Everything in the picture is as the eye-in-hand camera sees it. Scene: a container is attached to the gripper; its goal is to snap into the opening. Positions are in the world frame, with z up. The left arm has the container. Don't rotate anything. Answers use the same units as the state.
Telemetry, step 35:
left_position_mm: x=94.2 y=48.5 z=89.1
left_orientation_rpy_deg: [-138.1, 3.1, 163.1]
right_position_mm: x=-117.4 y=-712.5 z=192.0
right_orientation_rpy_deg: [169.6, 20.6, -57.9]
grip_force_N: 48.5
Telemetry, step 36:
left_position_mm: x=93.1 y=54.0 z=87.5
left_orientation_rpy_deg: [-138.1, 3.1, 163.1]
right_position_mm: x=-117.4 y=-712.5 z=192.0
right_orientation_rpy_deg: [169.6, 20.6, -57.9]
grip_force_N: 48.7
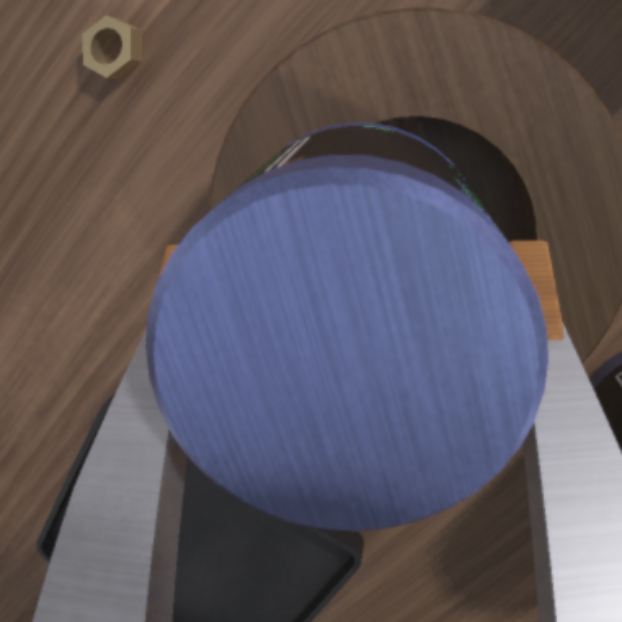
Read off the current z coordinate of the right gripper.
192.0
